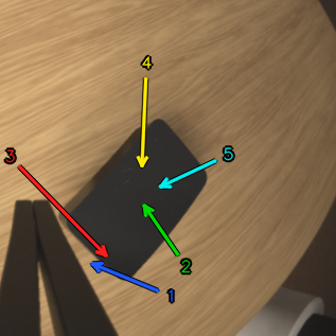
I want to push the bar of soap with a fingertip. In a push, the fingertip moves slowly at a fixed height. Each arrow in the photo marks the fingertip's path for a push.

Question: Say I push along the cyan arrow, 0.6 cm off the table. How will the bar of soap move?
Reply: It slides along with almost no turn.
